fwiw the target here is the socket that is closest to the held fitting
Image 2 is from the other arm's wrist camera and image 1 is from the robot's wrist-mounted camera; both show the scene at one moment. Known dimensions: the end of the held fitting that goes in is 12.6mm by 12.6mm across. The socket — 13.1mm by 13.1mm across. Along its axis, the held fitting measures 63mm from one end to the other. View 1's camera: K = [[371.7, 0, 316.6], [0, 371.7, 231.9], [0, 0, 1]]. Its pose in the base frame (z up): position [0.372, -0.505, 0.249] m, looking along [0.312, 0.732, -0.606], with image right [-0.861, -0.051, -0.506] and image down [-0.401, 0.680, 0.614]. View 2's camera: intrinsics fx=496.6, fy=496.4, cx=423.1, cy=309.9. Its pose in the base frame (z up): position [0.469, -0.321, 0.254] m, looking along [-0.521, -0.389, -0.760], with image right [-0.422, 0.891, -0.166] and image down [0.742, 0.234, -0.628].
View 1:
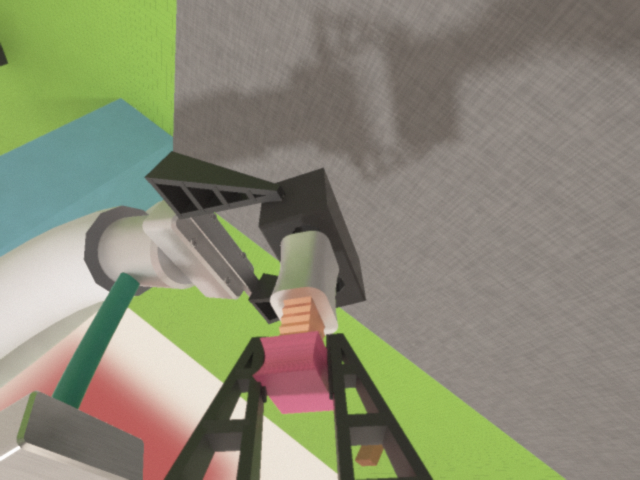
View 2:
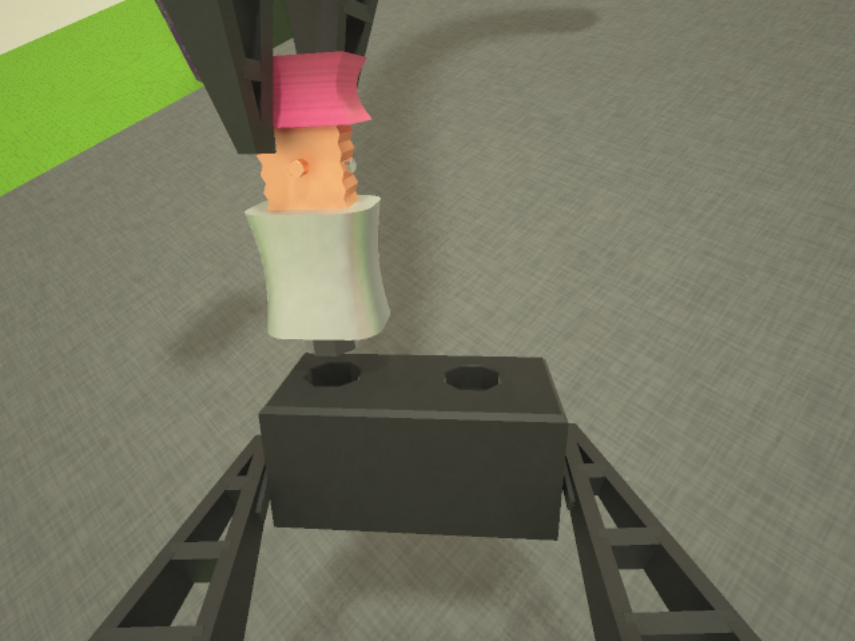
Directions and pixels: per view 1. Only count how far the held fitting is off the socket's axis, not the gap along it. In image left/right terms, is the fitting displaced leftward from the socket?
No

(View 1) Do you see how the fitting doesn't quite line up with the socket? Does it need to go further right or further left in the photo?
It needs to go further left.
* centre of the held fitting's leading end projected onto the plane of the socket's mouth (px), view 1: (311, 236)

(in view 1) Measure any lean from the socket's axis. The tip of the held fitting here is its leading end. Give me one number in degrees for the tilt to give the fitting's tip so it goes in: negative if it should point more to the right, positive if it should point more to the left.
+5°
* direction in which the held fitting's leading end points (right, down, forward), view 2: [0.05, 0.92, 0.40]
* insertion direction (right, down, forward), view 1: [-0.03, -0.65, 0.76]
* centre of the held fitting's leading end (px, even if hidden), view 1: (311, 247)
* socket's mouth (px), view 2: (333, 373)
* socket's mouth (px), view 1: (306, 237)
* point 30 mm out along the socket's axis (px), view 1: (307, 290)
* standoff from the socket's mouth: 7 mm
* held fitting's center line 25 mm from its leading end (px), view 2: (320, 246)
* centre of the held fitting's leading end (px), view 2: (333, 344)
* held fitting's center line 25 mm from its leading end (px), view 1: (307, 293)
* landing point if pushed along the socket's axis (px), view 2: (335, 370)

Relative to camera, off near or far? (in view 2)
Far

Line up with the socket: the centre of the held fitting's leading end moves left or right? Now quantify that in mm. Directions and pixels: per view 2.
1 mm left
